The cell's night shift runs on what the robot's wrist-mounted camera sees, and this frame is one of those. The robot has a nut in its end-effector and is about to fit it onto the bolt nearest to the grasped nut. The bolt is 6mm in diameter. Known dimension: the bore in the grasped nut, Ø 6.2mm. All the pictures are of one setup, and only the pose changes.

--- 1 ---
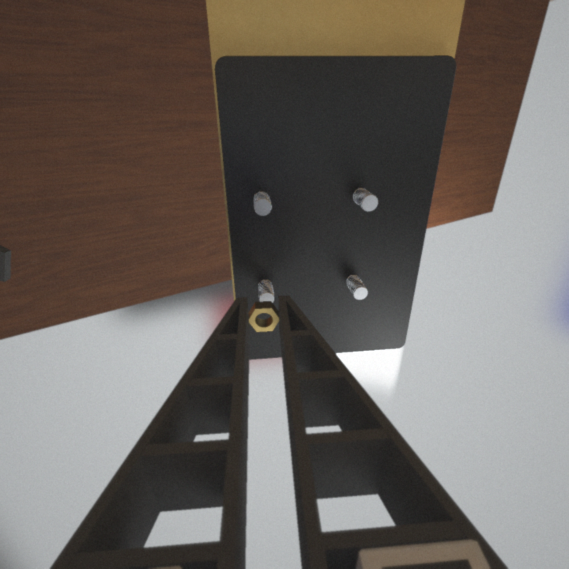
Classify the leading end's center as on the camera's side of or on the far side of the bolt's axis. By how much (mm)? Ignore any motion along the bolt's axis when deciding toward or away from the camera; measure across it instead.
far side, 0.1 mm

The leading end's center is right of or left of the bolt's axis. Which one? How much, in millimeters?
left, 1.6 mm

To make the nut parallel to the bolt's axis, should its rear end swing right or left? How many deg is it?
right, 2°
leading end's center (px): (263, 312)

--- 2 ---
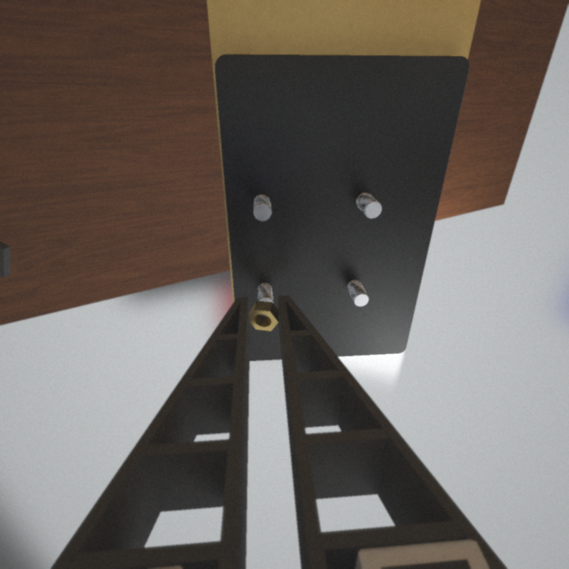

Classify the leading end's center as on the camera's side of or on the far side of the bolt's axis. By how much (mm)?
camera's side, 1.2 mm

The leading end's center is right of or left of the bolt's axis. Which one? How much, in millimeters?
left, 0.1 mm

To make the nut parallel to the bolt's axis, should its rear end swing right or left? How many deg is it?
right, 13°
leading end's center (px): (265, 310)

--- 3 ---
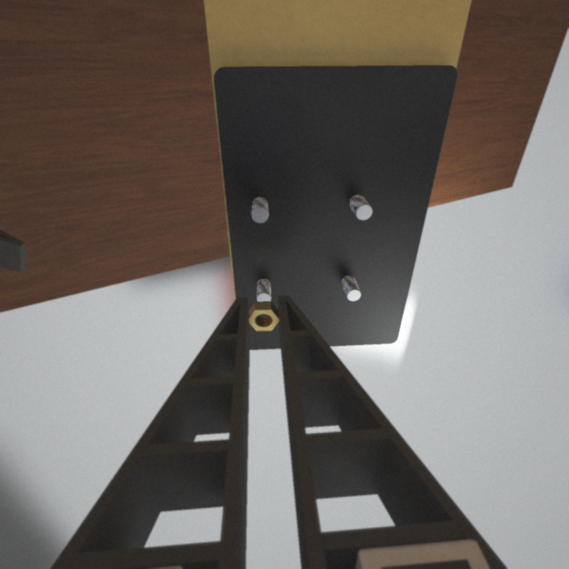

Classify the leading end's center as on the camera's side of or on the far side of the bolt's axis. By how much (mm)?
camera's side, 5.0 mm

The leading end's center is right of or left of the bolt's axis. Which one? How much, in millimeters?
left, 0.1 mm

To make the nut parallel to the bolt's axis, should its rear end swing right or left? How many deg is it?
right, 1°
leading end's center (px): (263, 311)
